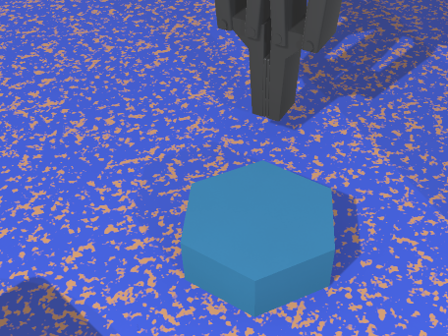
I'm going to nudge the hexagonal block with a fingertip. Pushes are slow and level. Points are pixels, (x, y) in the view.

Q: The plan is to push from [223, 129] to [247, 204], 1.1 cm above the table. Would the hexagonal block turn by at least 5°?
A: No.
